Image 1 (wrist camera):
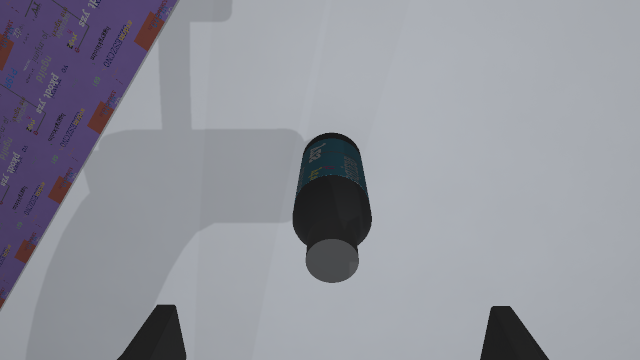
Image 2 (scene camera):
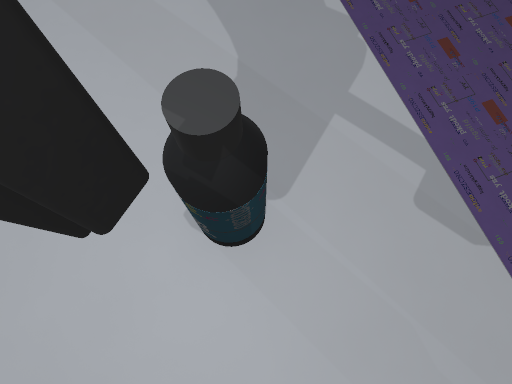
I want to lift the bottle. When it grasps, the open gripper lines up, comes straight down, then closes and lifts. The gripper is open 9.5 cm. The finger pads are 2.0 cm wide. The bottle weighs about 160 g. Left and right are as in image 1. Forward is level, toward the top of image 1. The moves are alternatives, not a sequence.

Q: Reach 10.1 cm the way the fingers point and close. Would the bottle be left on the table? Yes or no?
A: Yes

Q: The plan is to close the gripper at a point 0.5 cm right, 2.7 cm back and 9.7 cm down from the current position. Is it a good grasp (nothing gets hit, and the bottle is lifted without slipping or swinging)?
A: Yes.

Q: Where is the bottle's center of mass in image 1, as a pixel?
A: [331, 192]

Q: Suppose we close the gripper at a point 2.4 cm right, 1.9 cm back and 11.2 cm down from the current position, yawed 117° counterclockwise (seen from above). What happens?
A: It slips out as the fingers close.

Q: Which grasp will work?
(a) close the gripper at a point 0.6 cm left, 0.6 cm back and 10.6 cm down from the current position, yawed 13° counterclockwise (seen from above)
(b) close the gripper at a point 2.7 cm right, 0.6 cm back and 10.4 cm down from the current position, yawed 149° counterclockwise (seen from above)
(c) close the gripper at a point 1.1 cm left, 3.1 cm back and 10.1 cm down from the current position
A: (c)

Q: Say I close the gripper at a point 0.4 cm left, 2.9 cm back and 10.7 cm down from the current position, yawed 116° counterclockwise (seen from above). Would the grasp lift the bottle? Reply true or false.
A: true
